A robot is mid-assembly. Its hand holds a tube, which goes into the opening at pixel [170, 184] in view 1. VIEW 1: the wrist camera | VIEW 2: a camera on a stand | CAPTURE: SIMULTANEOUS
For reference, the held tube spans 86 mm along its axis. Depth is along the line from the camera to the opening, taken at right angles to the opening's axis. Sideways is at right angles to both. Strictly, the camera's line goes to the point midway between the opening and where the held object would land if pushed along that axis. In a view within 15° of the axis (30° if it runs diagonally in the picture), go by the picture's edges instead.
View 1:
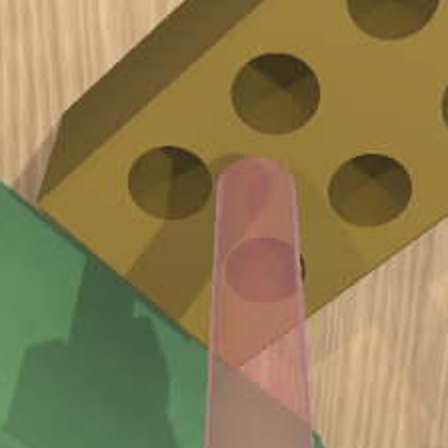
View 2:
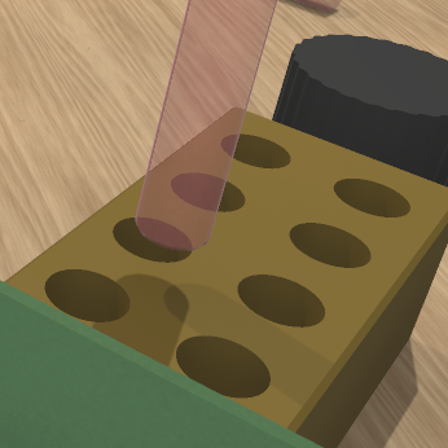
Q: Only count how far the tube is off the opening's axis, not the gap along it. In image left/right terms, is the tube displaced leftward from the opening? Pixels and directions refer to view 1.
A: No
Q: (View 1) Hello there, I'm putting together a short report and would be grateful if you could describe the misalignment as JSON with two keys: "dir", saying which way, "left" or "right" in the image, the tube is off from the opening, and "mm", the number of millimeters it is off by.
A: {"dir": "right", "mm": 15.9}
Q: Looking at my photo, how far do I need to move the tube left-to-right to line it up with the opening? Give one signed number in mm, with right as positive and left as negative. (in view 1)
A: -15.9 mm
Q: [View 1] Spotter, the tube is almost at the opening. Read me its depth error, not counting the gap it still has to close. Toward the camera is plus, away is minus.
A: +6.4 mm
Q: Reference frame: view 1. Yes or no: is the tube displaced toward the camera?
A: Yes
